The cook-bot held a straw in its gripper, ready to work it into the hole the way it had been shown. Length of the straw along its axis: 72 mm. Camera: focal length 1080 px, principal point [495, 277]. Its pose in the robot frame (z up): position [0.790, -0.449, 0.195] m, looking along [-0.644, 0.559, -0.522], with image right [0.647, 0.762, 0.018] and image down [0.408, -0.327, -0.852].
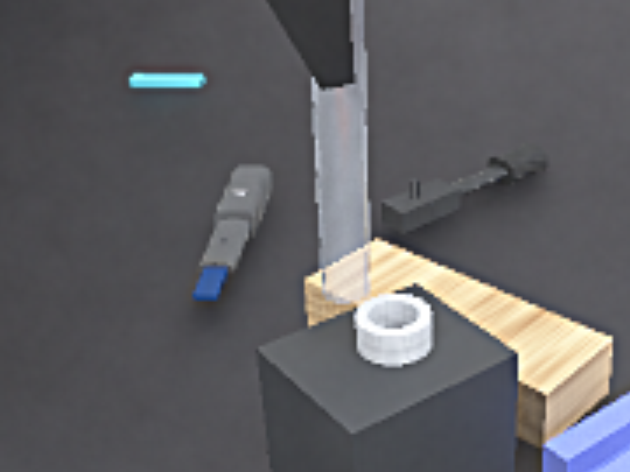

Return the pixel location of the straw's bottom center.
[346, 290]

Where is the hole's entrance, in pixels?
[393, 314]

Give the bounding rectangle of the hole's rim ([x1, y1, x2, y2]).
[367, 300, 419, 328]

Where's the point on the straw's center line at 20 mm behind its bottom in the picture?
[343, 212]

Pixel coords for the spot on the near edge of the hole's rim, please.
[394, 328]

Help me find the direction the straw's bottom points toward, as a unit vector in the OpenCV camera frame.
[-0.04, 0.85, 0.52]

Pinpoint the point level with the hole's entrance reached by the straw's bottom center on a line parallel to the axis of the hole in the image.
[347, 310]

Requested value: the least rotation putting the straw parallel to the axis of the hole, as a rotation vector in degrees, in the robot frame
[1, -1, 0]

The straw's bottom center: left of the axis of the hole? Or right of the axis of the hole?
Left

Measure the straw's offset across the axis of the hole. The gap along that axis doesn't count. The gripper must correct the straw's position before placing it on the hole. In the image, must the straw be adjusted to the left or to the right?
To the right

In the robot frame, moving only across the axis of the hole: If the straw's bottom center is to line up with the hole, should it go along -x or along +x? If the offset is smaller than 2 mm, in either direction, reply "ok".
+x
